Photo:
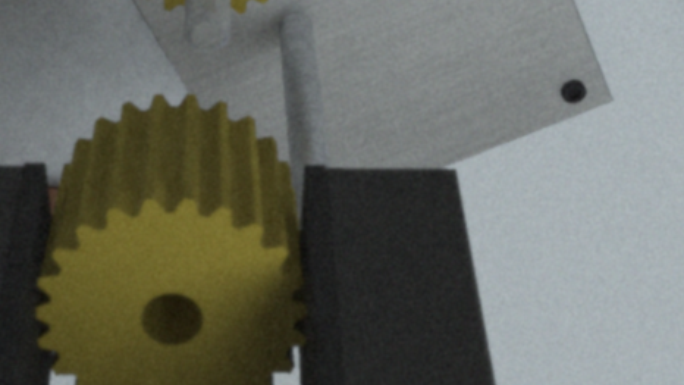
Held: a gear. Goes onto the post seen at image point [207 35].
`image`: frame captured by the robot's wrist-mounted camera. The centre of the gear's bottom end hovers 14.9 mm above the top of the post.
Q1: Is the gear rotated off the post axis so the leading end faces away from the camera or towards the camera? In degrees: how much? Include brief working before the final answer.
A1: If it were straight, the gear would be seen about 37° from end-on
It's seen about 29° from end-on
Its back end leans 37 - 29 = 8° towards the camera, so its leading end points away from the camera
So: away, 8°
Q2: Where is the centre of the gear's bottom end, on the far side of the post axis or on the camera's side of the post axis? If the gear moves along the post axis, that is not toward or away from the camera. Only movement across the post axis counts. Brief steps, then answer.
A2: Leading end at (177, 200), post at (207, 35)
Gap along the axis ≈ 14.9 mm
Pushed straight on, it lands at (179, 128)
Its miss has a component of 93.3 px away from the camera
Scale that way ≈ 7.09 px/mm
Offset = 93.3 / 7.09 = 13.2 mm
So: far side
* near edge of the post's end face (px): (207, 21)
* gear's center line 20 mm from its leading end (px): (172, 297)
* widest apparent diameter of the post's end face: 32 px
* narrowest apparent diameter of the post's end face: 28 px
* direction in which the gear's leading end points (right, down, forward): [-0.01, -0.45, 0.90]
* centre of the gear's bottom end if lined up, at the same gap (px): (206, 104)
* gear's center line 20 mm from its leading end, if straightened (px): (172, 318)
